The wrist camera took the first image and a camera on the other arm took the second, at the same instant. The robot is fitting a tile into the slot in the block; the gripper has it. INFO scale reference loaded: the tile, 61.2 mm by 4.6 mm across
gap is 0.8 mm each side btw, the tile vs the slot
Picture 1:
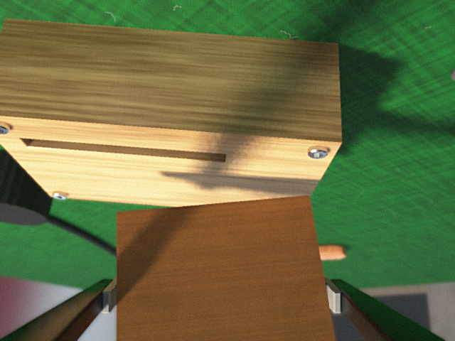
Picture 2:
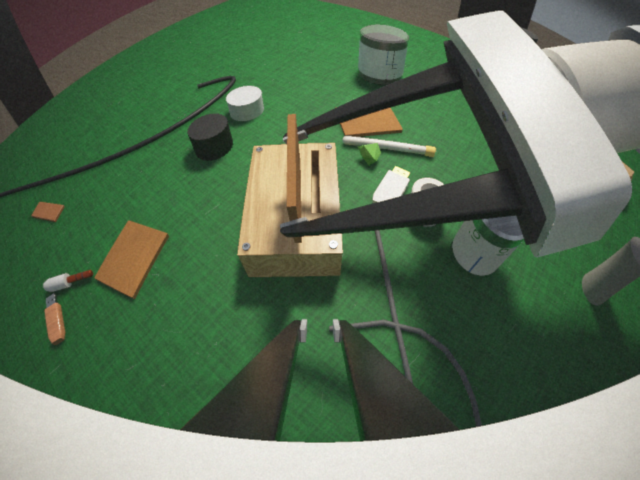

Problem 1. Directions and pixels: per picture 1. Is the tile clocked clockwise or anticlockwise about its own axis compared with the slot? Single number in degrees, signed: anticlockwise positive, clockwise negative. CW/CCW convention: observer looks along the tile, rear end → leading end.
1
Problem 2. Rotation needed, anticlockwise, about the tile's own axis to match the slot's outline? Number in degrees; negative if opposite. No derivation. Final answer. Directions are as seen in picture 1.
-1
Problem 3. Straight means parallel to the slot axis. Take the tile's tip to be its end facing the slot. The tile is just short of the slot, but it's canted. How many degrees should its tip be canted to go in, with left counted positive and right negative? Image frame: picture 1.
-10°
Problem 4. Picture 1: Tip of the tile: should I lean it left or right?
Right.
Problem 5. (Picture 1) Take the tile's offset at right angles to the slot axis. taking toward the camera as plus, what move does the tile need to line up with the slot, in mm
+7.7 mm
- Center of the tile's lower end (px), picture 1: (213, 205)
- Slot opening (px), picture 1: (124, 150)
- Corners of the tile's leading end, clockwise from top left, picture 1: (116, 211), (309, 194), (306, 199), (119, 216)
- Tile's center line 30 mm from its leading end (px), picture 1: (222, 302)
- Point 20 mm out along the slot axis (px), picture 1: (113, 212)
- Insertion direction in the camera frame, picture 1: [0.08, -0.91, 0.41]
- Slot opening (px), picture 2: (315, 178)
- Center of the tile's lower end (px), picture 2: (297, 199)
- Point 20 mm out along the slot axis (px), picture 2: (314, 159)
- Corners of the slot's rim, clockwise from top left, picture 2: (311, 150), (318, 150), (320, 212), (311, 212)
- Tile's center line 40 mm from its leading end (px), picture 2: (292, 165)
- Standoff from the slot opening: 11.5 mm
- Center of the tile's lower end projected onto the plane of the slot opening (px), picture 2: (298, 210)
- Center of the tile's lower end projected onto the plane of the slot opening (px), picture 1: (216, 172)
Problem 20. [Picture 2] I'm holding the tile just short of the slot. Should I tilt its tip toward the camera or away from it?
Toward the camera.
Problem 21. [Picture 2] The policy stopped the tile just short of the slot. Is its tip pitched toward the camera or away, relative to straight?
Its tip is pitched away from the camera.
